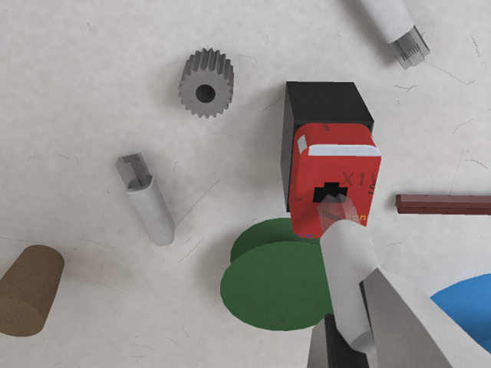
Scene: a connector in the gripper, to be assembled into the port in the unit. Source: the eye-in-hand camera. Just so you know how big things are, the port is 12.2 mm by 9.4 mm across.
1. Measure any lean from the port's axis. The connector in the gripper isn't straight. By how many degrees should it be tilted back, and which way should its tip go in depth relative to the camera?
3°, tip away from the camera
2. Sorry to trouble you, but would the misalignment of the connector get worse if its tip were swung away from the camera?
No
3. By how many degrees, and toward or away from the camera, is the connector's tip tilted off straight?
3 degrees, toward the camera.
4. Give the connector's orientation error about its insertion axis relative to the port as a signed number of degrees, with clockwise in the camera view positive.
27°
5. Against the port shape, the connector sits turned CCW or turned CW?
CW
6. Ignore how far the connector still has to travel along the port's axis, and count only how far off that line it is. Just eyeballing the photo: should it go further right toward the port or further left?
It should go further left.
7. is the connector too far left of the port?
no
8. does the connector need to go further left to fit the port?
yes
